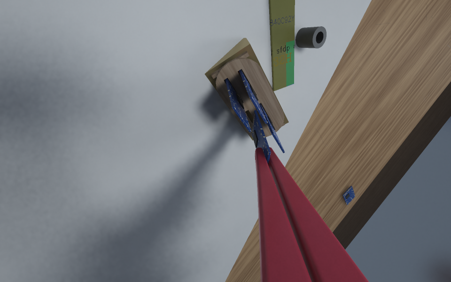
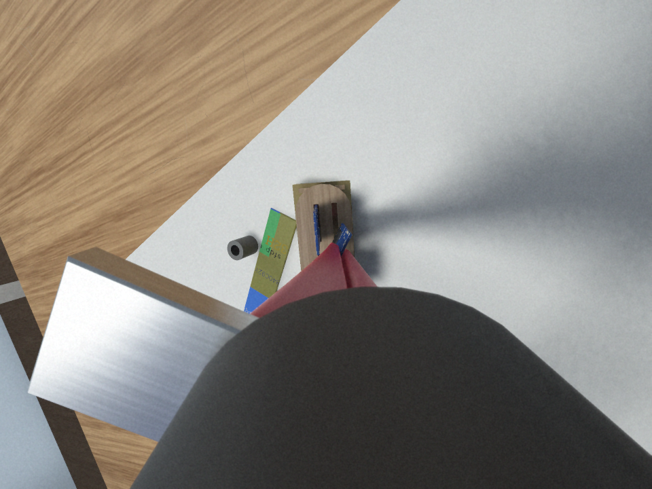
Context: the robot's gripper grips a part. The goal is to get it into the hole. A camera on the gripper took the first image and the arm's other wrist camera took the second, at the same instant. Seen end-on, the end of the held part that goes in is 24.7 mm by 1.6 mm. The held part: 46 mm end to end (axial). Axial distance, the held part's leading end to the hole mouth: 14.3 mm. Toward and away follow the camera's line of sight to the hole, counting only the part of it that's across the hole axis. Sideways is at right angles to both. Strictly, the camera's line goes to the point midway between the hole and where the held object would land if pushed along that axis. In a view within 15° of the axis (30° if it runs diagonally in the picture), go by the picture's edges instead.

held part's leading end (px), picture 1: (253, 122)
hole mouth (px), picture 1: (253, 120)
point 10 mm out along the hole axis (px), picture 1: (255, 127)
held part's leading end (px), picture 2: (334, 239)
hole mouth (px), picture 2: (335, 221)
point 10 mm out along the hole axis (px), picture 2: (335, 224)
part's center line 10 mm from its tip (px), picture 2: (335, 242)
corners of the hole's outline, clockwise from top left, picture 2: (331, 202), (336, 202), (339, 240), (334, 240)
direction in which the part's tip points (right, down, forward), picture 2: [-0.04, -0.19, 0.98]
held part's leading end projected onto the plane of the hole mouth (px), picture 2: (333, 235)
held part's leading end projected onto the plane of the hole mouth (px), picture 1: (250, 112)
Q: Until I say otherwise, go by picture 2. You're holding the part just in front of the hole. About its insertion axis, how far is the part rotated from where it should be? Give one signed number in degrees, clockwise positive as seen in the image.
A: +30.7°
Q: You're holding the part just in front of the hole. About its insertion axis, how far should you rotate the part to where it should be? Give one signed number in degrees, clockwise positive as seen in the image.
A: -30.7°
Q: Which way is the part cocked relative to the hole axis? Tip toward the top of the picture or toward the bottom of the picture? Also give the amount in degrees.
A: 2.1 degrees down
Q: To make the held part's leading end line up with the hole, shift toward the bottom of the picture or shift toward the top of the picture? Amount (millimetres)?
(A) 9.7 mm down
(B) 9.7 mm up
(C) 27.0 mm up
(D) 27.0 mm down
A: B
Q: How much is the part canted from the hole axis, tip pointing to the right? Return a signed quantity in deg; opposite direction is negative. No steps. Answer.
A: -1.6
